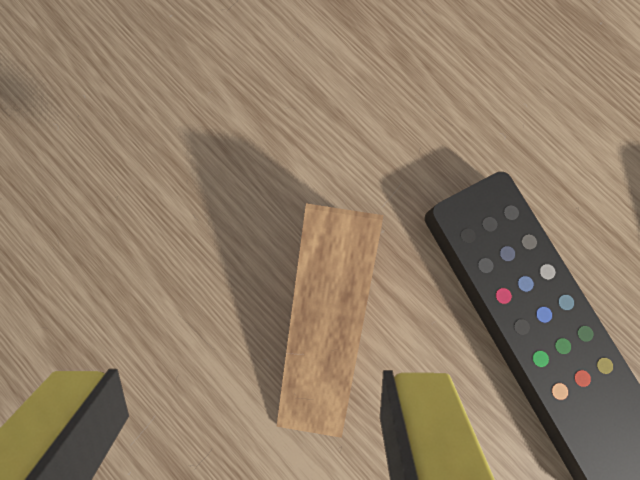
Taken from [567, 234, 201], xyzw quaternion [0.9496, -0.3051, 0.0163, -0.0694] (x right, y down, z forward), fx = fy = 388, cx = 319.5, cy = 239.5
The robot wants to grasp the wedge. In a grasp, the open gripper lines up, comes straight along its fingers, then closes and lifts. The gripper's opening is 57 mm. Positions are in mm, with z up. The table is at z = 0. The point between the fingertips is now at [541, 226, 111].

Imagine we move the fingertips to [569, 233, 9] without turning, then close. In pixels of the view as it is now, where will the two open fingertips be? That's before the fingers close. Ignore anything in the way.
[271, 294] and [388, 294]

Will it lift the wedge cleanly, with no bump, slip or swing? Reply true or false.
true

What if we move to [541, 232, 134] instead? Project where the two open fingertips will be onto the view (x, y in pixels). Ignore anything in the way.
[30, 392] and [377, 394]

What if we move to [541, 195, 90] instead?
[224, 469] and [438, 471]

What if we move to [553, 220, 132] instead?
[136, 408] and [473, 409]
